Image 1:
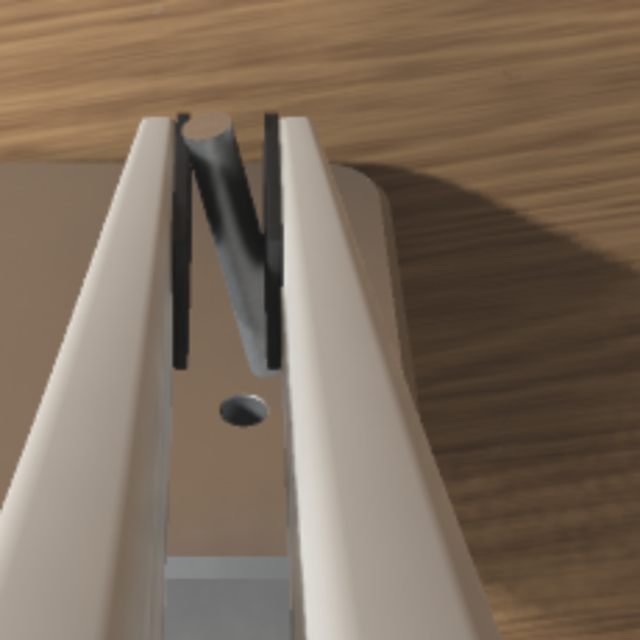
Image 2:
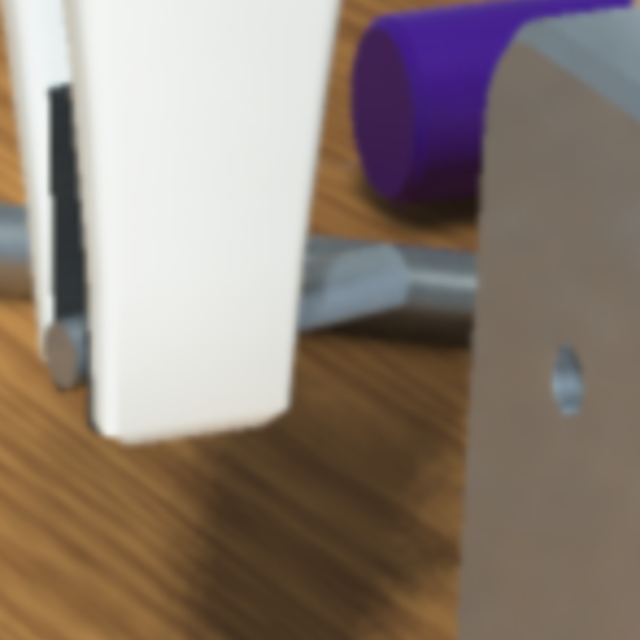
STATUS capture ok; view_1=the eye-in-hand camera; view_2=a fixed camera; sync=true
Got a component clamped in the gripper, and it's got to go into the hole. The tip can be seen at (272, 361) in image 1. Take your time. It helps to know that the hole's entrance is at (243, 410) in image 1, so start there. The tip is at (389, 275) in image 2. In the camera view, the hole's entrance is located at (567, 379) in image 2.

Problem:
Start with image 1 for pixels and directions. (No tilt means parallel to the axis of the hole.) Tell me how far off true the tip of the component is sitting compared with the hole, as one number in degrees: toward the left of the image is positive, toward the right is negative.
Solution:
-13.2°

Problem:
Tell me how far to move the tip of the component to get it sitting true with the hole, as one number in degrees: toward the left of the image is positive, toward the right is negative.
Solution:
13.2°

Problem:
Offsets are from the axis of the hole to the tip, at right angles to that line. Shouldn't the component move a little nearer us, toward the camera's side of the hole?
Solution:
No

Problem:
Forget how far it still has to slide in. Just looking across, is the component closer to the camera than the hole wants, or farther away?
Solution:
closer

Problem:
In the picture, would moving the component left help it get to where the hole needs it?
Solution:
Yes

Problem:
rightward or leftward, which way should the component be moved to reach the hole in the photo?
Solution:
leftward

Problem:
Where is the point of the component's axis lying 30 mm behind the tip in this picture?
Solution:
(208, 133)

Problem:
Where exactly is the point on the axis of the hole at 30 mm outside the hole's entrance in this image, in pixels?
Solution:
(244, 197)

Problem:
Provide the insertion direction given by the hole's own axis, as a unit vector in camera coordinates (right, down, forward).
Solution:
[0.00, 0.86, 0.51]

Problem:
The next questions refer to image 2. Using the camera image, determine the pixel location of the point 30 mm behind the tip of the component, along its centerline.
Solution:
(70, 352)

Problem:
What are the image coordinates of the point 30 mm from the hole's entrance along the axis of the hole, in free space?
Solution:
(225, 431)

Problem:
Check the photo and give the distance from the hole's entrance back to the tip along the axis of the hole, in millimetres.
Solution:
14.9 mm

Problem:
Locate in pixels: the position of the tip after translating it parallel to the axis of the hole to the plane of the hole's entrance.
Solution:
(560, 251)

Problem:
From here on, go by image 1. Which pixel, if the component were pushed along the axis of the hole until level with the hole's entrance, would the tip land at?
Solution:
(271, 466)

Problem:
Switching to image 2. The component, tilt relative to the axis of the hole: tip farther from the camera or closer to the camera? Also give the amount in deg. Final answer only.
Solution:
farther, 12.4°

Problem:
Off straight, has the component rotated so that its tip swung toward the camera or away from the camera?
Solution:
Away from the camera
